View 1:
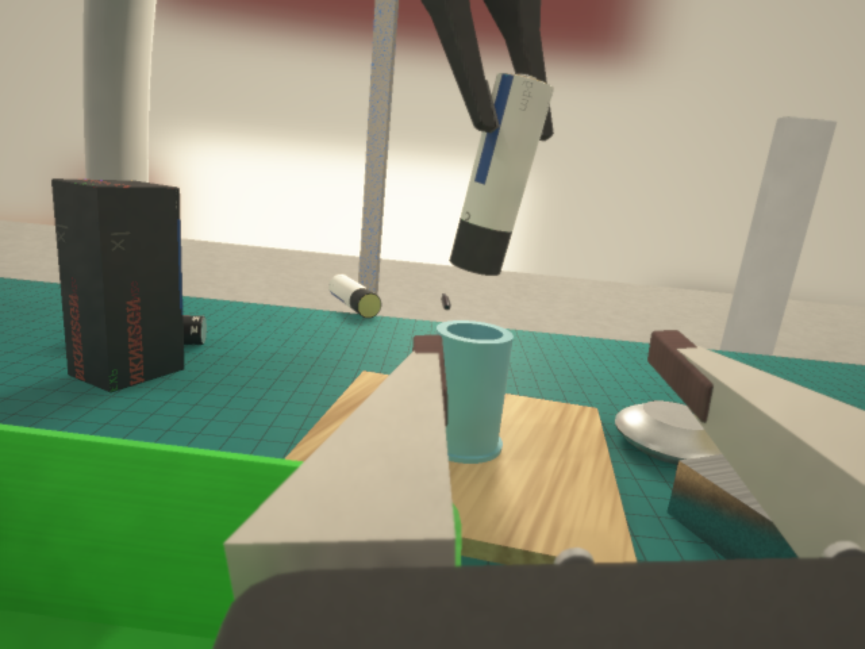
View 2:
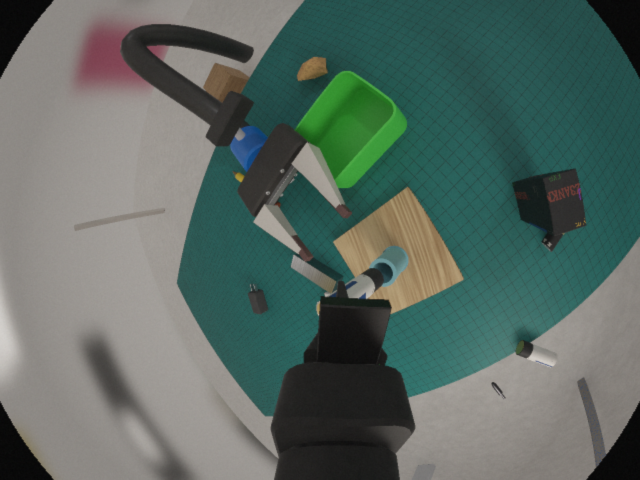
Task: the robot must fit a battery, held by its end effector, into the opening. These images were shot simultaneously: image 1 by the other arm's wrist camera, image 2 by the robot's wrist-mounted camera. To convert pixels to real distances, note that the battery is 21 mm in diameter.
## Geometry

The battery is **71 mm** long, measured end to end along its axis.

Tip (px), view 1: [474, 267]
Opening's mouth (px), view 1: [474, 331]
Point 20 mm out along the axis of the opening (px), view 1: [480, 283]
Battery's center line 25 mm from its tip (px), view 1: [491, 205]
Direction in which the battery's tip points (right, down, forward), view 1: [-0.23, 0.92, 0.32]
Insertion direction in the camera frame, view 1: [-0.09, 0.96, 0.27]
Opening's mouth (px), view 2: [382, 272]
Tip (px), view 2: [374, 277]
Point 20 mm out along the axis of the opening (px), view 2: [375, 279]
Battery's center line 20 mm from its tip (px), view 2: [363, 286]
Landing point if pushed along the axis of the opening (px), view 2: [382, 269]
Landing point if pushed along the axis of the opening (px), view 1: [466, 332]

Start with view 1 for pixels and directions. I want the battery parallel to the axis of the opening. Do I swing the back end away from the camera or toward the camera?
Away

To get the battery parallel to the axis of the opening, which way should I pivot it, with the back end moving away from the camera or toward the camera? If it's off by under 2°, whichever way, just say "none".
Away

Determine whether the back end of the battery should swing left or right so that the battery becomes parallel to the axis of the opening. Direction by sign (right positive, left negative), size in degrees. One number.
-8.4

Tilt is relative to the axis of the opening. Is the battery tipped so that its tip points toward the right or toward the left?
Its tip points toward the left.

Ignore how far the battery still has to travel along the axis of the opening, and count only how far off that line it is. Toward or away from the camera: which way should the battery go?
Away from the camera

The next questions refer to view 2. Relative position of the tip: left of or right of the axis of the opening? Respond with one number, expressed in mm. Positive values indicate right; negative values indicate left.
+0.2
